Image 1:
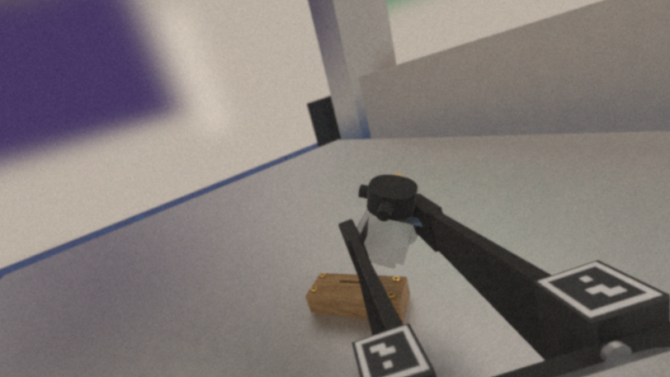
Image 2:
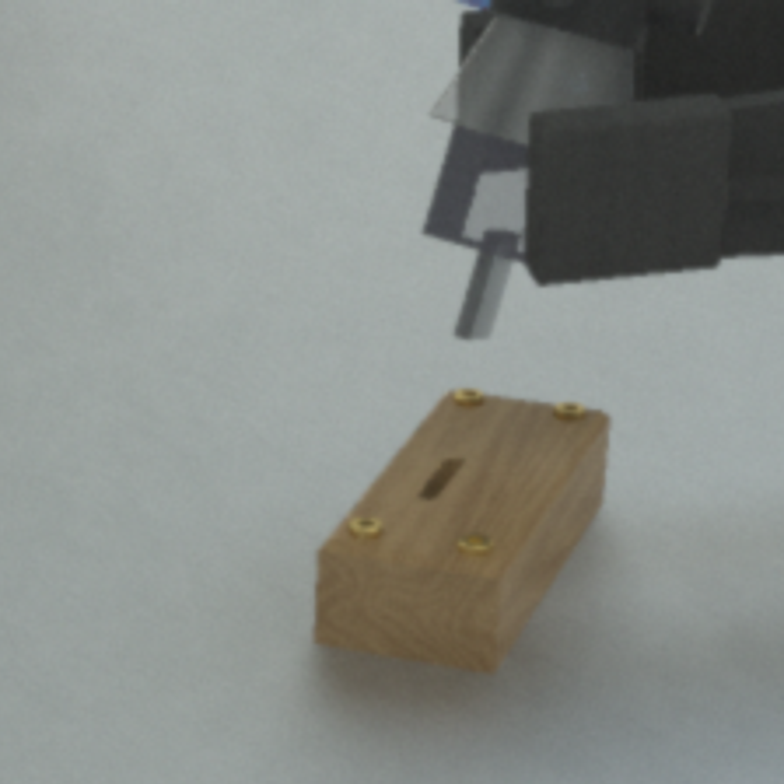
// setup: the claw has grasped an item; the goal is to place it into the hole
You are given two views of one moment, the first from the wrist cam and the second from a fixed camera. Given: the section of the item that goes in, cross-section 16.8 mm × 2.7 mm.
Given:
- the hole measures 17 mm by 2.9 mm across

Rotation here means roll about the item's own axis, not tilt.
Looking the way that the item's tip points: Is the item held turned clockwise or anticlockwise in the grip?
Clockwise

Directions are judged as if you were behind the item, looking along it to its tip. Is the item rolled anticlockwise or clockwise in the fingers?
Clockwise

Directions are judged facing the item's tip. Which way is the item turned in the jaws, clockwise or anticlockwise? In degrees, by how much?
34 degrees anticlockwise
